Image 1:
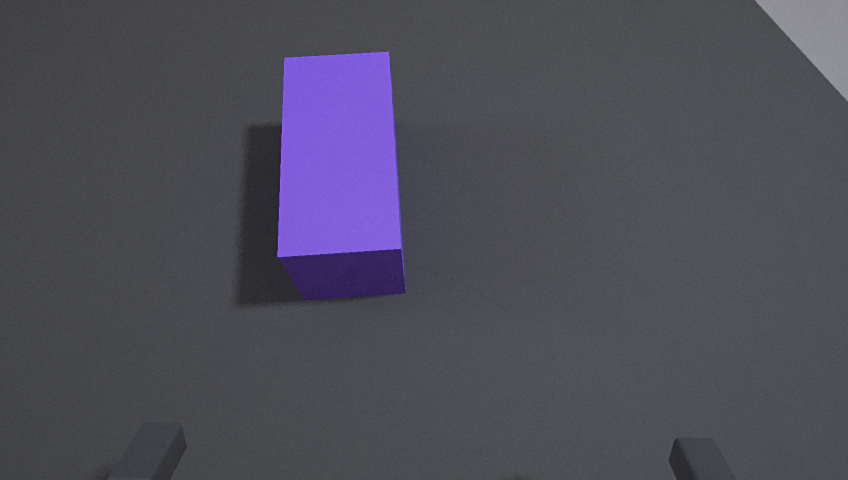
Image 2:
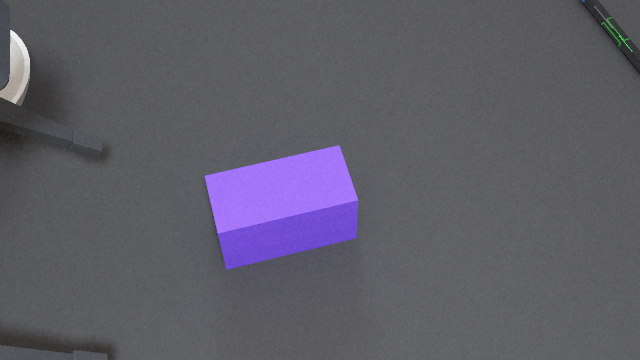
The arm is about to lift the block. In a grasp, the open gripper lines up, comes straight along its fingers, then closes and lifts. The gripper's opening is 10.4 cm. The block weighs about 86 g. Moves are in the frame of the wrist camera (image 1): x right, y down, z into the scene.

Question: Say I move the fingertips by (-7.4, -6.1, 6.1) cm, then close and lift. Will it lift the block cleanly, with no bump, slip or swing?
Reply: No.

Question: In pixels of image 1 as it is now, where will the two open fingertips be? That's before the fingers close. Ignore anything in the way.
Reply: (36, 181) and (356, 189)

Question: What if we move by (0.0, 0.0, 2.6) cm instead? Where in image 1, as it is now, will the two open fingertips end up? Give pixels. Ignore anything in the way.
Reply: (227, 400) and (626, 412)

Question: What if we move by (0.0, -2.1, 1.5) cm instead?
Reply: (211, 327) and (641, 338)
